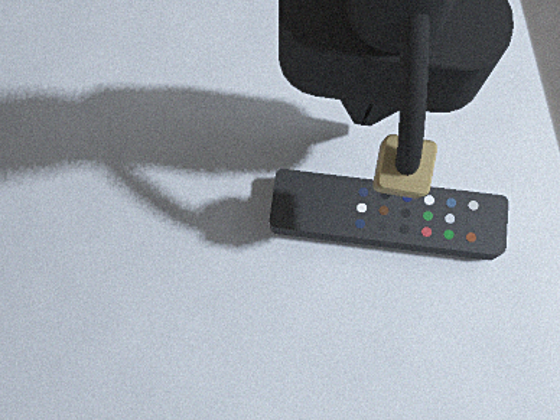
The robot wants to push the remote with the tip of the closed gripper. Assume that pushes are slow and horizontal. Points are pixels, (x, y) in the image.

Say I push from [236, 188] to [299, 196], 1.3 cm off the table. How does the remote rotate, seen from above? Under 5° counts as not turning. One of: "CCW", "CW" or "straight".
straight
